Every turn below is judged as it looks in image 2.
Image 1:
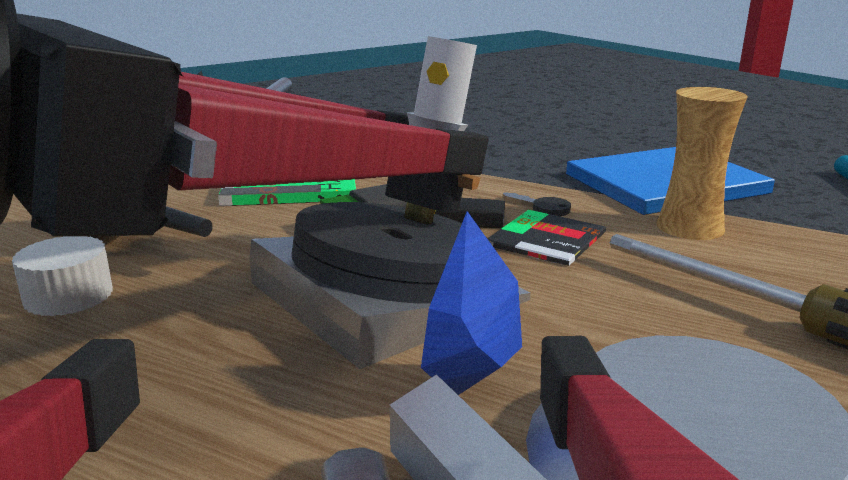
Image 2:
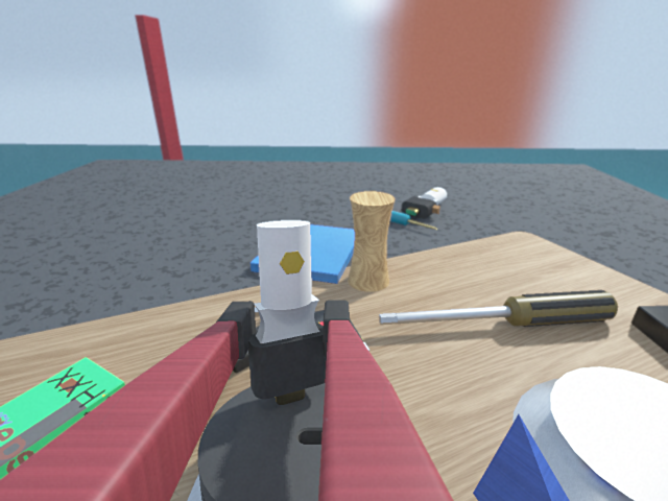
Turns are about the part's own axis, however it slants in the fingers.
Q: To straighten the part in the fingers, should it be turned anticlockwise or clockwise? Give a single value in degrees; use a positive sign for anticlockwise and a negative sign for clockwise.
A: -26
